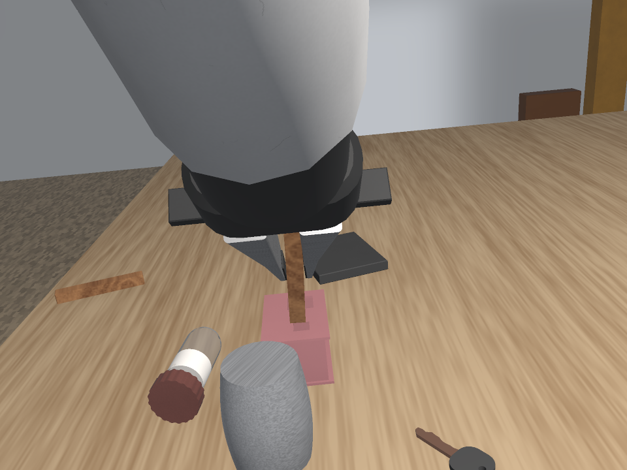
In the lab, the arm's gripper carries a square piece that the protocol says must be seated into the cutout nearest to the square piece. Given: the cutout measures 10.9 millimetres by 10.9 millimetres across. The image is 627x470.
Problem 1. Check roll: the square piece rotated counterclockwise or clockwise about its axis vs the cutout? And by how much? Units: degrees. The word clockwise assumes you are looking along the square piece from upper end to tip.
Can't tell exactly from this view: probably between 19° clockwise and 11° counterclockwise. A closer look or another angle would help.
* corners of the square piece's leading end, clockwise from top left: (290, 312), (304, 311), (304, 322), (290, 323)
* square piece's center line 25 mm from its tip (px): (296, 291)
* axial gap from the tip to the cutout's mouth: 7.7 mm
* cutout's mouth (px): (301, 326)
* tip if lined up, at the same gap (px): (300, 316)
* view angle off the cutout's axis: 59°
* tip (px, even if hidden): (297, 317)
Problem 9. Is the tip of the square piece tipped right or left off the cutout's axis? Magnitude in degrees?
2° left
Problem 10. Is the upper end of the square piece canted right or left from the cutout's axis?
right
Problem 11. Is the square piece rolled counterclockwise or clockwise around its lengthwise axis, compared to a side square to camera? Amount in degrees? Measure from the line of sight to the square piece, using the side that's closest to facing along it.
Unclear from this view: somewhere between 6° clockwise and 23° counterclockwise. A closer look or another angle would help.
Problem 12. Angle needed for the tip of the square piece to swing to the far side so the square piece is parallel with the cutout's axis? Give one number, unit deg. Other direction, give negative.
-19
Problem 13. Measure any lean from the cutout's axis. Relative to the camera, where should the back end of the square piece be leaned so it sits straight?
Away from the camera
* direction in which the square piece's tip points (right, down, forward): [0.02, 0.76, 0.65]
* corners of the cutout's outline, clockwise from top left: (293, 323), (309, 321), (309, 329), (293, 331)
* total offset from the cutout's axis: 2.1 mm
